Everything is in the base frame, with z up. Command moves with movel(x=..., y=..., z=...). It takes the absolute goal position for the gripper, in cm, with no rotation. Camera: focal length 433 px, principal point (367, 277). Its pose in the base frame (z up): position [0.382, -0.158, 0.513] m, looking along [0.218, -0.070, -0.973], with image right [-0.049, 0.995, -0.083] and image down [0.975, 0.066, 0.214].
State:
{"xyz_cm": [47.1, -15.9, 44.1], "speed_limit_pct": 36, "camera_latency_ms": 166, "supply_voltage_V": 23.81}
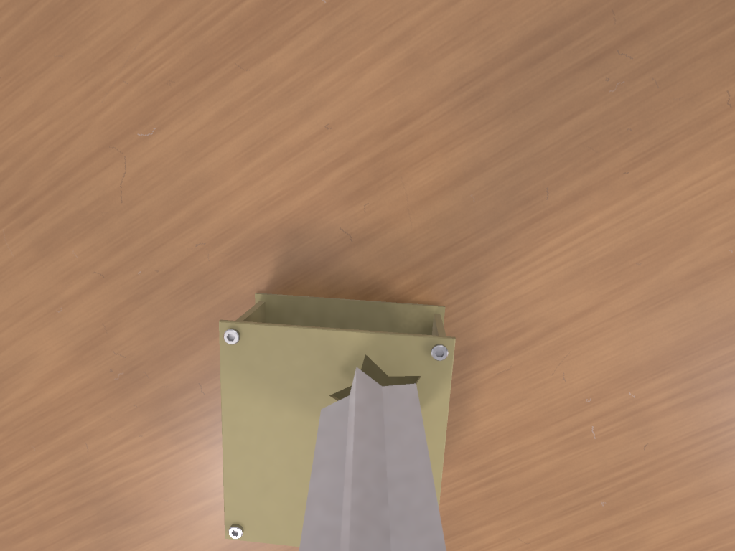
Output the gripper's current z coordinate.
44.1 cm
